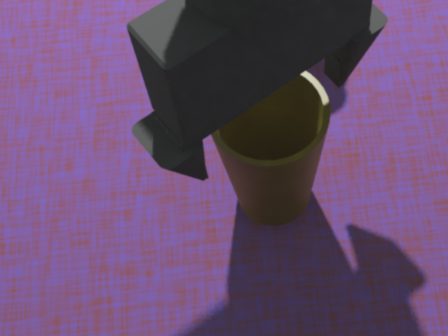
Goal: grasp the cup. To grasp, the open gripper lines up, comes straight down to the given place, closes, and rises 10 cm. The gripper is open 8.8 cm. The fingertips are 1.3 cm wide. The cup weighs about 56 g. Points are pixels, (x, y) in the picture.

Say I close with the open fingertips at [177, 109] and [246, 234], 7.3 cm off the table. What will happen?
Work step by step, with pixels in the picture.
Way in: clear.
The fingers overlap it by 2.4 cm from their tips.
They only catch its edge, so the first finger pushes it aside.
Answer: A finger catches its edge, and pushes it aside.
